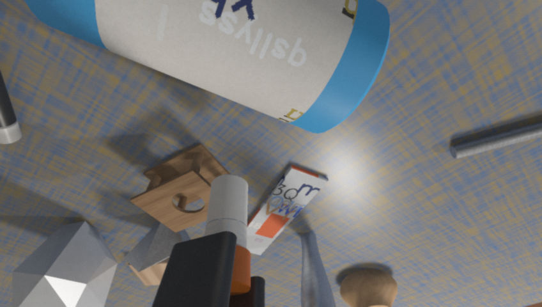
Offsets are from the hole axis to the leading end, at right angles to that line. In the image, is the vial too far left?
No
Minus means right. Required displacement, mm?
17.7 mm
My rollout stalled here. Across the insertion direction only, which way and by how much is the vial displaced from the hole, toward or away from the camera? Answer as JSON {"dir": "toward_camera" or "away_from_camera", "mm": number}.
{"dir": "toward_camera", "mm": 26.8}
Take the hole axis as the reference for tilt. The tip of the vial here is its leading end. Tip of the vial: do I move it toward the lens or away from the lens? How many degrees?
Away from the lens, 7°
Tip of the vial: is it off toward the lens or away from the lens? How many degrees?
Toward the lens, 7°
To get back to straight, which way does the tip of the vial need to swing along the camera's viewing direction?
Away from the camera
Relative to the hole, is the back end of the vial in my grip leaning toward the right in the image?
Yes
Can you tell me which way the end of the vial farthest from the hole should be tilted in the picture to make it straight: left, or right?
Left
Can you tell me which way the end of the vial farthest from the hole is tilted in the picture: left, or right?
Right
